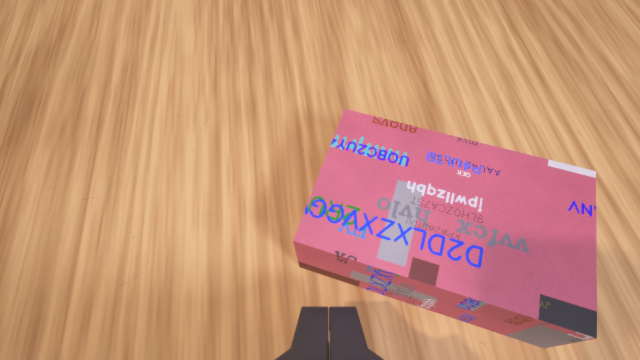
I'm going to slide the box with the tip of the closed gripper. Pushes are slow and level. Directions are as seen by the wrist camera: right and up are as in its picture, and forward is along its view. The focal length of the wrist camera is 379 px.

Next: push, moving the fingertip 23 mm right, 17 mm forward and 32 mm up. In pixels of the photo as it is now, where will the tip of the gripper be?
(389, 220)

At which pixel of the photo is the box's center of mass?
(438, 222)

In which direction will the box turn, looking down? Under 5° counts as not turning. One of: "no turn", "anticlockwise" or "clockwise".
clockwise
